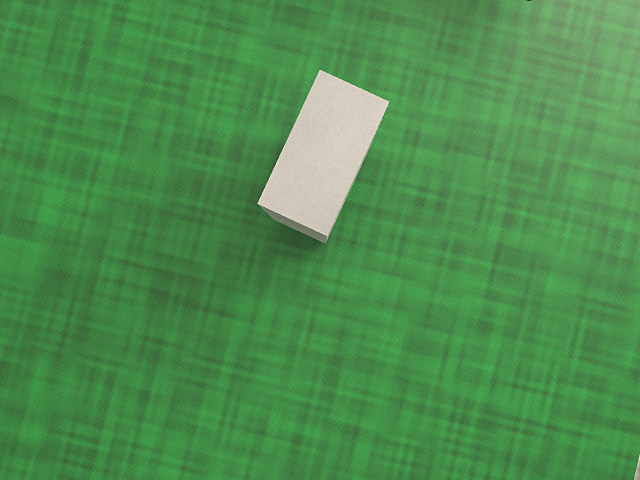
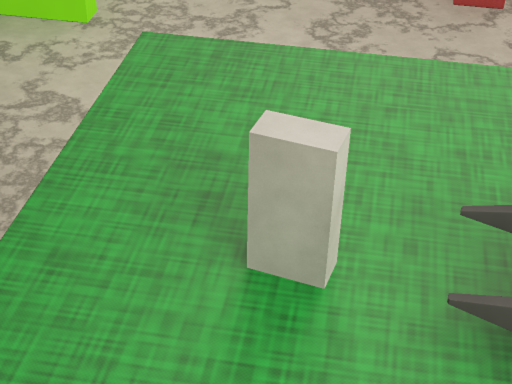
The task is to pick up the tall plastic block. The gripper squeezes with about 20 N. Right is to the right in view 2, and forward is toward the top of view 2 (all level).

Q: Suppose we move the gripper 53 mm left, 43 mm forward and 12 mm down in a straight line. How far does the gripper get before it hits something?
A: All the way
